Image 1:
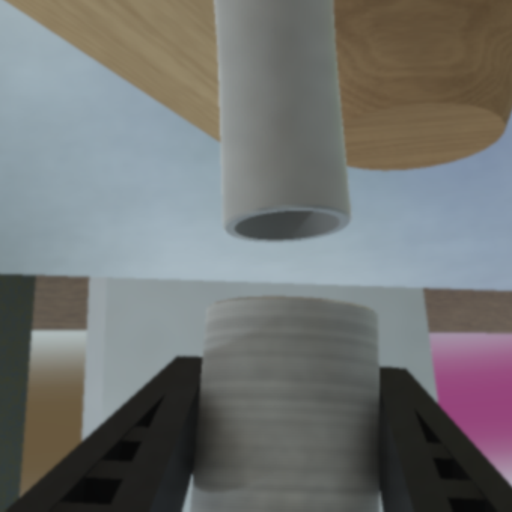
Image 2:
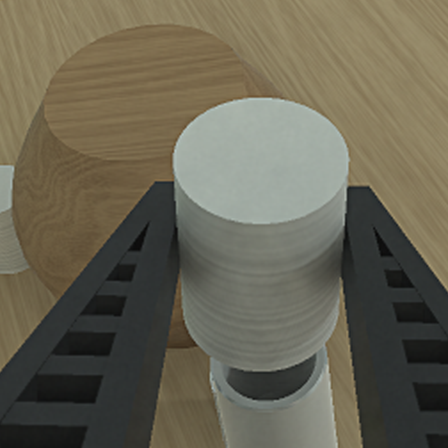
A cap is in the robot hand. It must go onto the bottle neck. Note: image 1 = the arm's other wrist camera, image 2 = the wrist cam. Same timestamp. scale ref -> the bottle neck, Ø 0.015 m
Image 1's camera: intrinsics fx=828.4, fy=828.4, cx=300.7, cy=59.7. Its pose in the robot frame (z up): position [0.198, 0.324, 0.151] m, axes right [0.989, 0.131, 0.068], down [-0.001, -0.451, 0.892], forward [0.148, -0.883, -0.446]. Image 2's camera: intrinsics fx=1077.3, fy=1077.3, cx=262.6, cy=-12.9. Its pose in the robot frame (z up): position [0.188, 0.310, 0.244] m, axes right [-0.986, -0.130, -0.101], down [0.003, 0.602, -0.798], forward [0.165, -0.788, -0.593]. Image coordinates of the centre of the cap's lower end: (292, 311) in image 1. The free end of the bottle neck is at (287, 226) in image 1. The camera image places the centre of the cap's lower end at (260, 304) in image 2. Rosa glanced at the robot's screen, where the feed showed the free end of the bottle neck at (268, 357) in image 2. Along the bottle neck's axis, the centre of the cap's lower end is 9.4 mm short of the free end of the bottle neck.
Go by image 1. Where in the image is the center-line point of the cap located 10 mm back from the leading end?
(288, 408)
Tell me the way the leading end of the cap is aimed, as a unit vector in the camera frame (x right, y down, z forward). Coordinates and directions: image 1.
[0.04, -0.90, 0.44]
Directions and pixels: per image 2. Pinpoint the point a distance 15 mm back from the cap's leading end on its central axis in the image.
(260, 221)
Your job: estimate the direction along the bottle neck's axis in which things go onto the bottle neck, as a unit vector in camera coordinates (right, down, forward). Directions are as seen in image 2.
[0.10, 0.80, 0.59]
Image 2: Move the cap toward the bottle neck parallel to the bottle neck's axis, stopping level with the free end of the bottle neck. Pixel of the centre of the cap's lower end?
(268, 350)
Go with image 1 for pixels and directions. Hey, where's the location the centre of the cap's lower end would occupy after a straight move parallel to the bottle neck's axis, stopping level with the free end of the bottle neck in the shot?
(287, 228)
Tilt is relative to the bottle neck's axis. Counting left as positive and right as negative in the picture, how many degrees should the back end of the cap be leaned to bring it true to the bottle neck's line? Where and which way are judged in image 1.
-6.0°
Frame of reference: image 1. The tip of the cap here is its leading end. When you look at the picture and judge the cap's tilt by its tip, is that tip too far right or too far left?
The tip is too far right.
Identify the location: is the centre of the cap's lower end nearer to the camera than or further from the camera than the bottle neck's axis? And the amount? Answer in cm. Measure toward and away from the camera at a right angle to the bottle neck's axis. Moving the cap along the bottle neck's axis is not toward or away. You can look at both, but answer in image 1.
0.1 cm further
